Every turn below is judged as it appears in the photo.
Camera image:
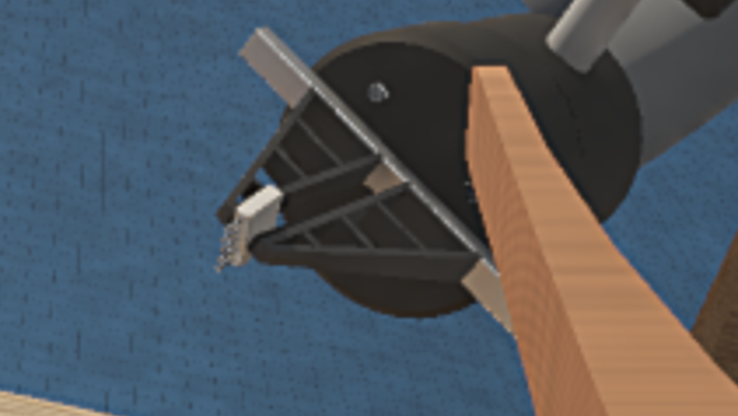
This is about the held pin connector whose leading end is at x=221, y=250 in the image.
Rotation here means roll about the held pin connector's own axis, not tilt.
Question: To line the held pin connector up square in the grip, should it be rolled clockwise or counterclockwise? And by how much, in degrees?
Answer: 17.7° clockwise
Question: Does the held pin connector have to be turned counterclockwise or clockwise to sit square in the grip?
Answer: clockwise
